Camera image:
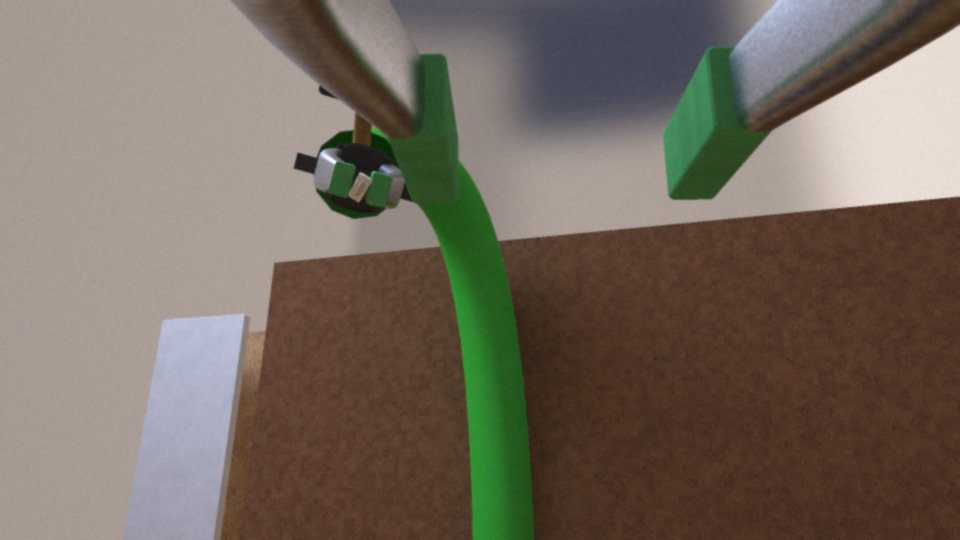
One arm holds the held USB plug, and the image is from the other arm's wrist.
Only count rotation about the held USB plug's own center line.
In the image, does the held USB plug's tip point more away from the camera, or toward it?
toward

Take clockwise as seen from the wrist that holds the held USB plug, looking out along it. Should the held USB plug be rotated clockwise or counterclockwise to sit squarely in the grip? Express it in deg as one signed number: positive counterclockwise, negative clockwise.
-16

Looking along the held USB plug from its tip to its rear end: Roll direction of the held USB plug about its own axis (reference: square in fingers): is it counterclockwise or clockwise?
clockwise
